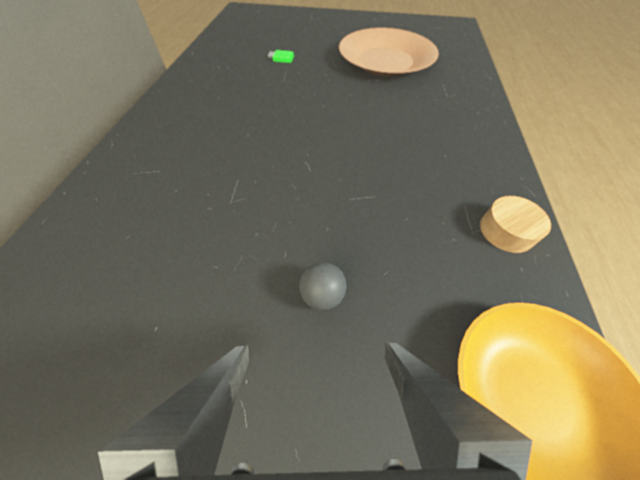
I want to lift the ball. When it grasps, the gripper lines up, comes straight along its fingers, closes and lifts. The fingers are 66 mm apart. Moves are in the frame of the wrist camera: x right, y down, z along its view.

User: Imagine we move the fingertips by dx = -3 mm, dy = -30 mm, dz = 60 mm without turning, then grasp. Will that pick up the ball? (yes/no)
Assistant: no
